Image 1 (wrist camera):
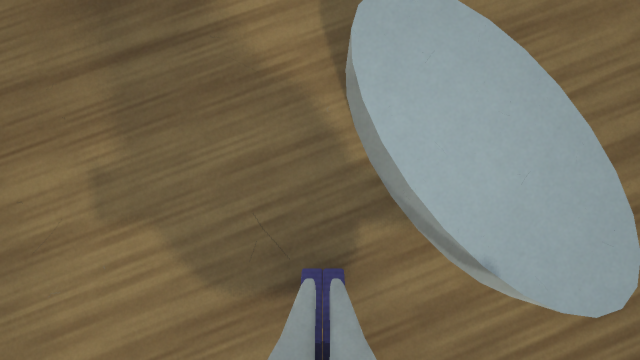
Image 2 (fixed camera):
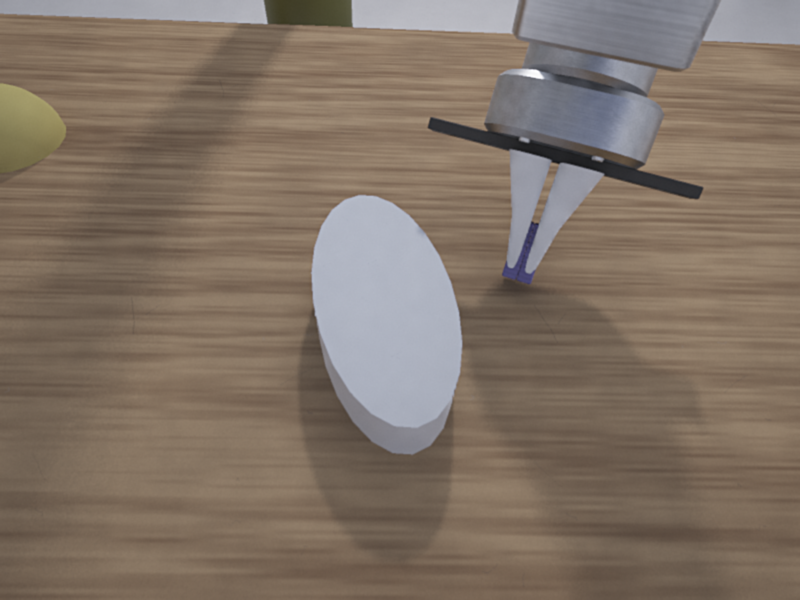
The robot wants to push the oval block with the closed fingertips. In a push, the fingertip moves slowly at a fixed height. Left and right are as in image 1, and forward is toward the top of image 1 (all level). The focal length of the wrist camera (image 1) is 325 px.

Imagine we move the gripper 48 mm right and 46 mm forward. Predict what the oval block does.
It slides along with almost no turn.

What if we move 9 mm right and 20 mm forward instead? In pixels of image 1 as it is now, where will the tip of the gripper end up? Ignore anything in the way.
(345, 229)

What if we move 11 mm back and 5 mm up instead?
(322, 316)

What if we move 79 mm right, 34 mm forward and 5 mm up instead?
(529, 192)
